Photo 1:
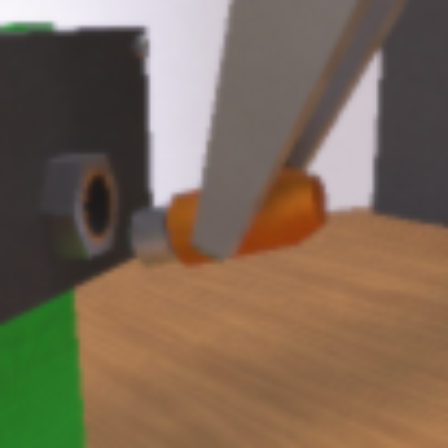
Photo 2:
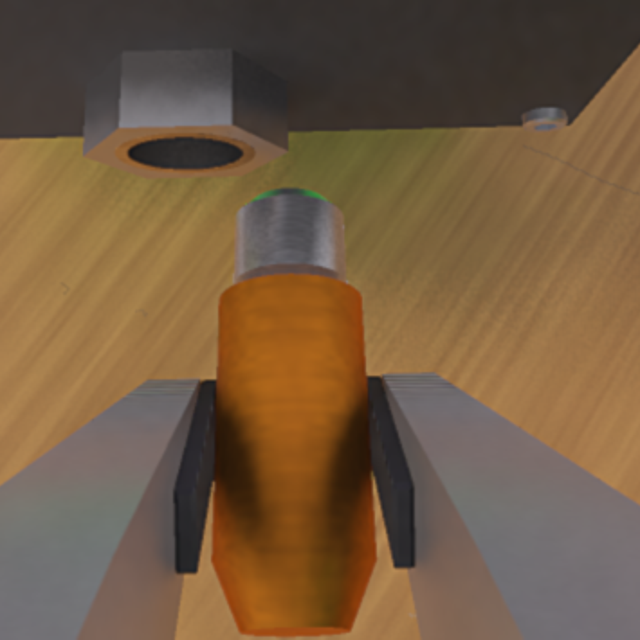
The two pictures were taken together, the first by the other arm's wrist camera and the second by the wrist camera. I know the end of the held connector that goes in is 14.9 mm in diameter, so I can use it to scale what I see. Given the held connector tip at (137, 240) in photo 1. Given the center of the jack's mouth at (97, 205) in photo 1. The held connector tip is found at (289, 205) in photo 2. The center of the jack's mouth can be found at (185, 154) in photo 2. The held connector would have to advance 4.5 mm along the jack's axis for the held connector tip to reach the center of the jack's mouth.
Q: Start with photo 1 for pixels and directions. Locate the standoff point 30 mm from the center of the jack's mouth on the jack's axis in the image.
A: (207, 209)
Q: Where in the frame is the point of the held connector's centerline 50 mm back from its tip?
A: (314, 201)
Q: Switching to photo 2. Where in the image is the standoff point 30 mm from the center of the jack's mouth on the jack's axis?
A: (182, 397)
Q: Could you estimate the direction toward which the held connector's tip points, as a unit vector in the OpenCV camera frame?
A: [-0.01, -0.83, 0.56]
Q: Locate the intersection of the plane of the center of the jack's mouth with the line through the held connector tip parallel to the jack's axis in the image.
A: (288, 173)
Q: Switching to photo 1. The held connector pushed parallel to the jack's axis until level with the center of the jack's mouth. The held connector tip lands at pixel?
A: (121, 240)
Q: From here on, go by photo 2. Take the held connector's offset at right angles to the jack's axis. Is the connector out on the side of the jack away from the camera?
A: Yes
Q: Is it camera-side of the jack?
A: No.
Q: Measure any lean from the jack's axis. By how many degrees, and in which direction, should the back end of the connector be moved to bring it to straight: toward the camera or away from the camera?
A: 13°, away from the camera
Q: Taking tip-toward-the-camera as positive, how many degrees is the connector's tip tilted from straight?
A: -13 degrees
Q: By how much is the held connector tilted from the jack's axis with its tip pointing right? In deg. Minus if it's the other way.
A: 1
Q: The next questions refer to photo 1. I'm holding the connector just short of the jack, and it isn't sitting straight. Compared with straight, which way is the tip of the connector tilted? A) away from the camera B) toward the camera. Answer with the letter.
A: A
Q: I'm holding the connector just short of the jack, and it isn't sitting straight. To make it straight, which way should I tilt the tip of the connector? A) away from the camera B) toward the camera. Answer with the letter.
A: B
